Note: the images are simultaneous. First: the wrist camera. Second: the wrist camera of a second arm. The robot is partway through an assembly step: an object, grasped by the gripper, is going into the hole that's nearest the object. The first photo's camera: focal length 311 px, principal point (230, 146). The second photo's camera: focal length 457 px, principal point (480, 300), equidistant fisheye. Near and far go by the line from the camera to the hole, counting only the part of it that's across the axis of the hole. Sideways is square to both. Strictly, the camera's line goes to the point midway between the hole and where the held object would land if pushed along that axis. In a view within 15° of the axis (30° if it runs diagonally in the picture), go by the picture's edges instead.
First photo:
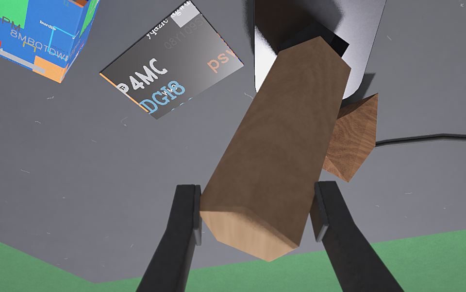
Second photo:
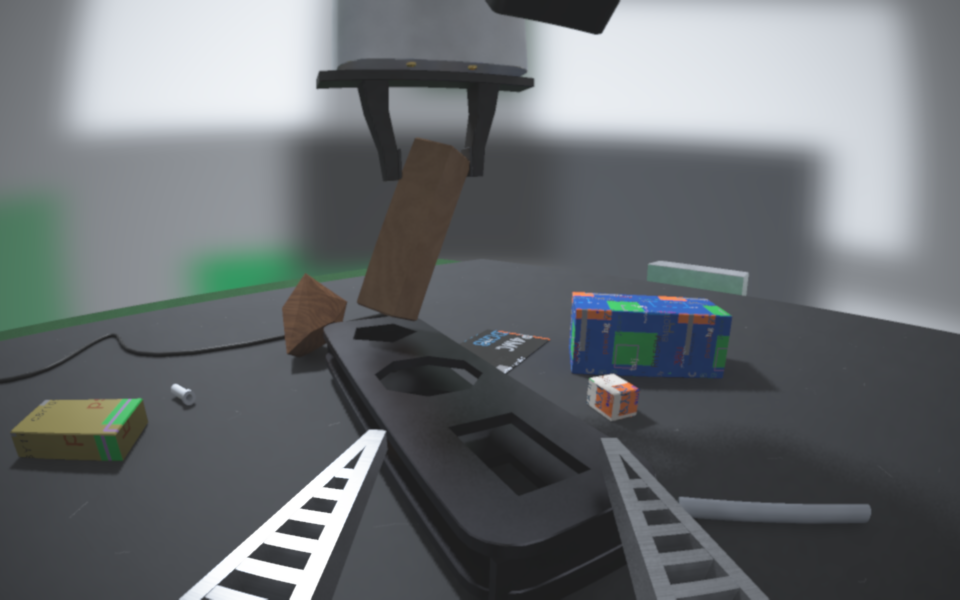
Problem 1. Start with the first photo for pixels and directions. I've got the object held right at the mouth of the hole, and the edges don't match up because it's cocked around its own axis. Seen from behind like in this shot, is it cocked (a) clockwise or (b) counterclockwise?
a

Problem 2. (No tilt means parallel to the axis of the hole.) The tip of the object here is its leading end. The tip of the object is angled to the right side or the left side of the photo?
It is angled to the right side.

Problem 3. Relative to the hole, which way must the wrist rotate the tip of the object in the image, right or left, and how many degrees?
Left, 21 degrees

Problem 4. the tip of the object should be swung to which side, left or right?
left

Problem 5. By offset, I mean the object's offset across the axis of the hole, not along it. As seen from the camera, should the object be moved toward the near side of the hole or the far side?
far

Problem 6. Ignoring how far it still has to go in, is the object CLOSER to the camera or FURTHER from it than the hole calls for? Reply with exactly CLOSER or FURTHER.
CLOSER

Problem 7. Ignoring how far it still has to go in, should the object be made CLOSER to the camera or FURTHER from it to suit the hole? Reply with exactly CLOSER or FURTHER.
FURTHER
